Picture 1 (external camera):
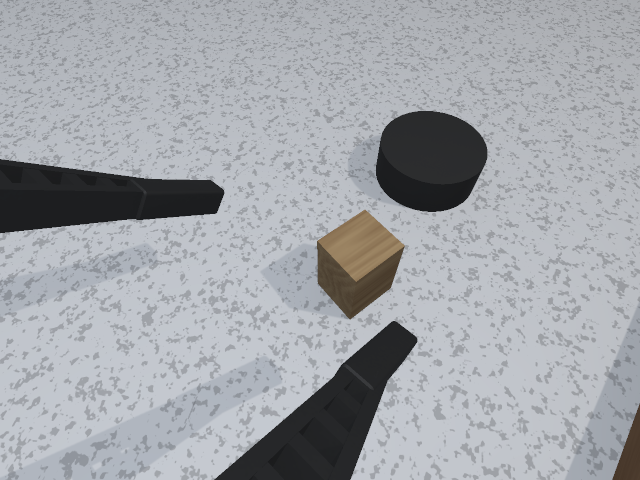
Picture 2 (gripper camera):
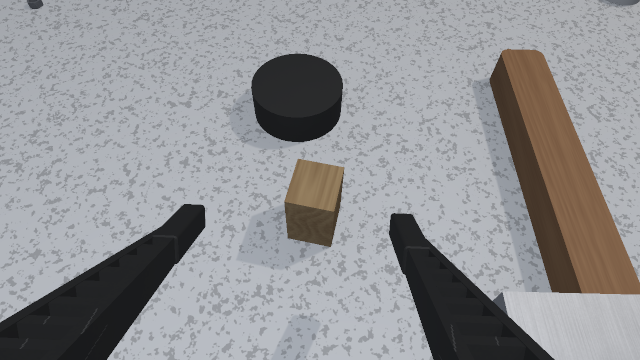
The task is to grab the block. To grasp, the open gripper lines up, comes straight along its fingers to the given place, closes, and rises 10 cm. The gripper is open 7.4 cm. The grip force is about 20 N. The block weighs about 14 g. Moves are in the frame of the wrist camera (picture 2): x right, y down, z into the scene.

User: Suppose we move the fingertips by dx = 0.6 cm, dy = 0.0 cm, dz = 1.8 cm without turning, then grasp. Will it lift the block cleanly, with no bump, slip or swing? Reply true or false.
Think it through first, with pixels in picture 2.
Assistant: Open fingertips: [230, 212] and [397, 219]
Their height above the table: 4.1 cm
Way in: clear.
Between the pads: nothing. They close 0.7 cm short of it.
Answer: false
